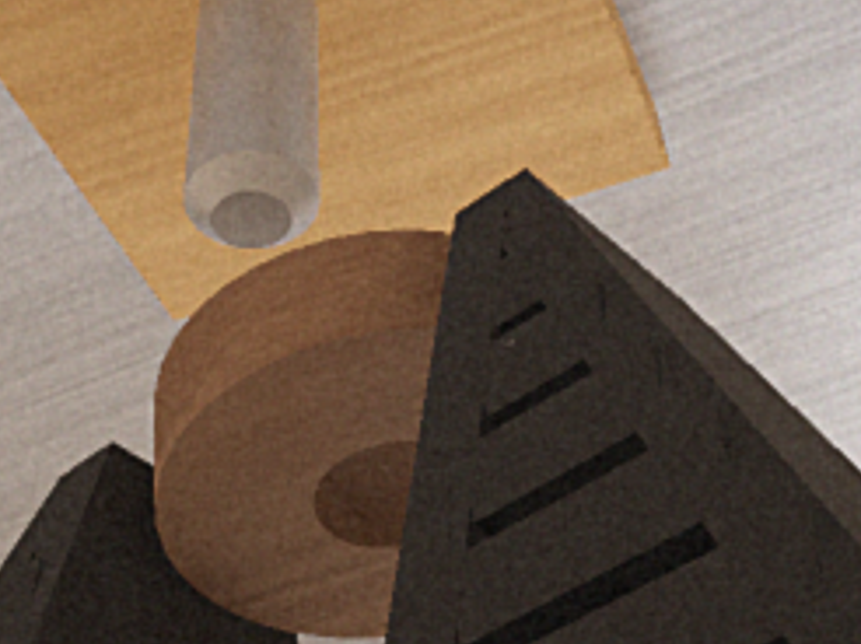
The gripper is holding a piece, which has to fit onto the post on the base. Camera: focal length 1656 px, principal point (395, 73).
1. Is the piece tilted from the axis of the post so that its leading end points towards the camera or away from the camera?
away
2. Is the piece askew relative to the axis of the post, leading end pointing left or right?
left
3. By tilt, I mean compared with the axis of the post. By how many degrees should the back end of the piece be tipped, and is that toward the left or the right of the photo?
4°, toward the left.
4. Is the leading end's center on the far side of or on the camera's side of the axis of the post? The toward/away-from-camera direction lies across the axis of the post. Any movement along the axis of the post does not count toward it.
far side
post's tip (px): (251, 220)
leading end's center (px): (380, 391)
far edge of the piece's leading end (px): (377, 532)
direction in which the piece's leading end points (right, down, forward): [-0.12, -0.60, 0.79]
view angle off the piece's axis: 49°
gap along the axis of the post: 9.5 mm
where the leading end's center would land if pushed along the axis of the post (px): (374, 263)
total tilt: 5°
